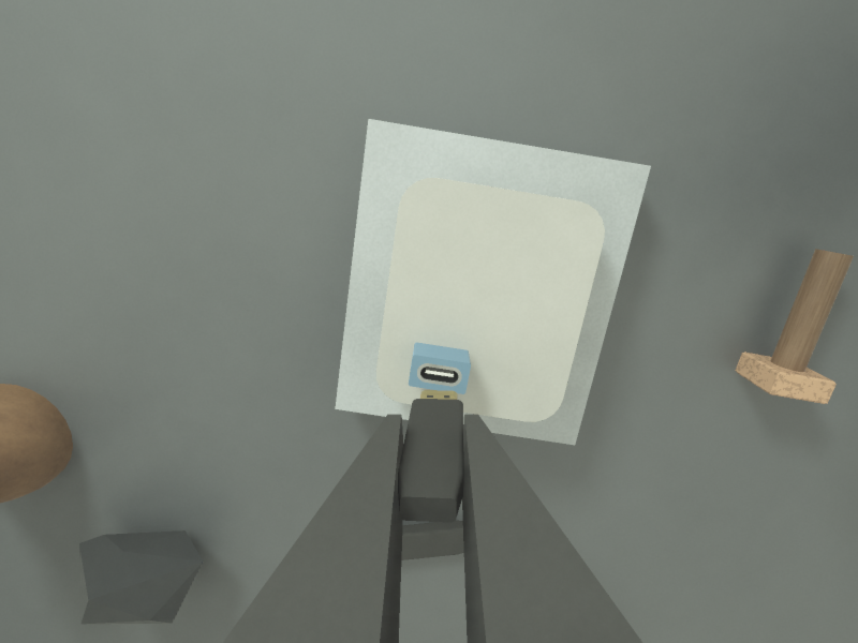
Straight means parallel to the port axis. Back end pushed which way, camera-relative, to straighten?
Toward the camera.
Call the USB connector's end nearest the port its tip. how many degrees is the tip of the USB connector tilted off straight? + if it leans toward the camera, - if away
+2°
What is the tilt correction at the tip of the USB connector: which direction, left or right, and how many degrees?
Left, 3°
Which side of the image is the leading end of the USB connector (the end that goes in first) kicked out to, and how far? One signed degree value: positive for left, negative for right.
-3°
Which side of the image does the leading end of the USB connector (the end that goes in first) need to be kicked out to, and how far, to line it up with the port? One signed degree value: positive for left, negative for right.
3°
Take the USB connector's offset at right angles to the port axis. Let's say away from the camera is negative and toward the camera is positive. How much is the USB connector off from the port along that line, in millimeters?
-2.4 mm
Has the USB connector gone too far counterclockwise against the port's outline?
Yes
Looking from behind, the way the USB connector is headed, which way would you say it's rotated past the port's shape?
Counterclockwise.
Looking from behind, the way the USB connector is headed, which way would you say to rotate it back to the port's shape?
Clockwise.
